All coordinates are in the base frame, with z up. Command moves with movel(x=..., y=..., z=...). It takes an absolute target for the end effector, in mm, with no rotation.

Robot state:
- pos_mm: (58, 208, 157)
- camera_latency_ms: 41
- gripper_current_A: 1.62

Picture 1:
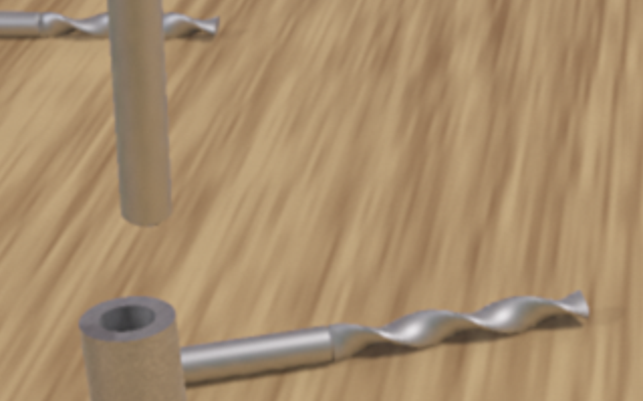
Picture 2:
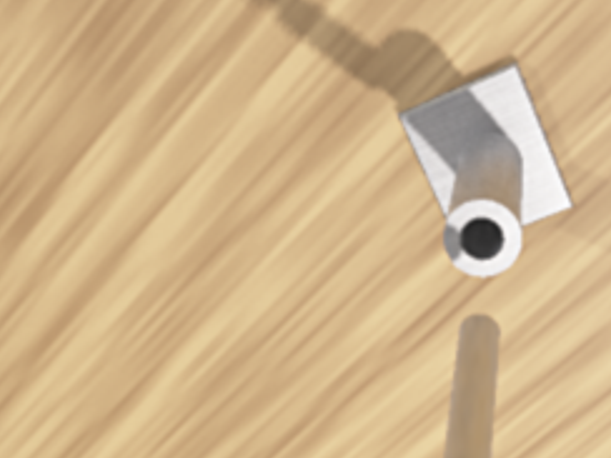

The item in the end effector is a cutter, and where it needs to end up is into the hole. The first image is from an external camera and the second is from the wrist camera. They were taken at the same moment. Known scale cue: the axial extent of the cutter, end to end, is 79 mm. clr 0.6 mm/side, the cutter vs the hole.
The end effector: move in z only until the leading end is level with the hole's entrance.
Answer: movel(x=58, y=208, z=140)
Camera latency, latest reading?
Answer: 41 ms
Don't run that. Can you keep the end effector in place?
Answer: movel(x=58, y=208, z=157)
